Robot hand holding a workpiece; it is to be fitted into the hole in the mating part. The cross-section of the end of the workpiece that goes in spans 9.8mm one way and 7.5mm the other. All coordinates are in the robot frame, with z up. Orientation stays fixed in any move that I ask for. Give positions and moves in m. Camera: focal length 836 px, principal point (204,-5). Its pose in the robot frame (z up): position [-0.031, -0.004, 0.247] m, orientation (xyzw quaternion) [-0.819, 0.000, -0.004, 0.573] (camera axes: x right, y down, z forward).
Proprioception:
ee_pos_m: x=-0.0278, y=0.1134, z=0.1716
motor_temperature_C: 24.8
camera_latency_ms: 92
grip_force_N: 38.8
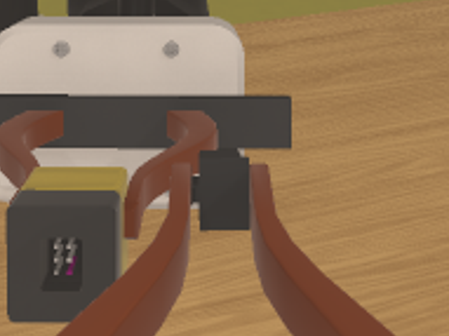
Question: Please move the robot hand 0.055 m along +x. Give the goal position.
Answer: x=0.0272, y=0.1134, z=0.1716
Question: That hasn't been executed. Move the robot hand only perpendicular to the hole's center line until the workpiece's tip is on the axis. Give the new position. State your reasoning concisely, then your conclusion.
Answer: Now at x=-0.0278, y=0.1134, z=0.1716
Move by x=-0.0292, y=-0.0045, z=-0.0166
x: -0.0278 - 0.0292 = -0.0570
y: 0.1134 - 0.0045 = 0.1089
z: 0.1716 - 0.0166 = 0.1550
So: x=-0.0570, y=0.1089, z=0.1550
